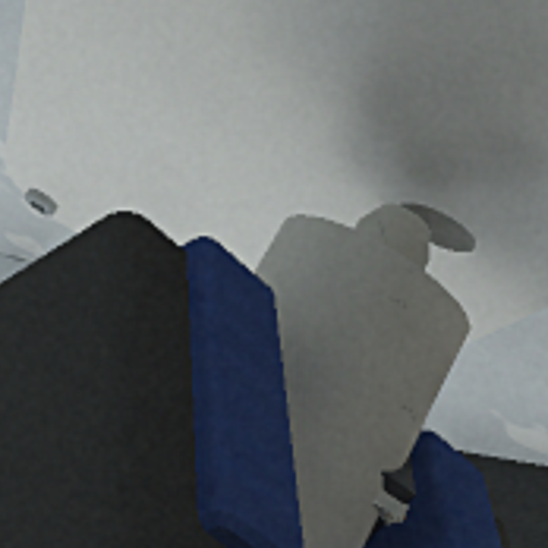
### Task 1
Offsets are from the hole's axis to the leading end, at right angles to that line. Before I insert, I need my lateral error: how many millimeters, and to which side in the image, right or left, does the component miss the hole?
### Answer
2 mm, left

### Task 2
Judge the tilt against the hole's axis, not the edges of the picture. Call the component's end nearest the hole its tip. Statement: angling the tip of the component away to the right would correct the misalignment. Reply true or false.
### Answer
false

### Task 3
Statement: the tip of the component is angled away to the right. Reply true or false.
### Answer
true

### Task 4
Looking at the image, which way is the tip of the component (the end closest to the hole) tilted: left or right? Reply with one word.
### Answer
right

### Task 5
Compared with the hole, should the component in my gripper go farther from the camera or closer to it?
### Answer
It should go farther from the camera.

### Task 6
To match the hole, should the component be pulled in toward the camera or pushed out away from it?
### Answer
Pushed out

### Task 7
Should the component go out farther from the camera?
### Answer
Yes
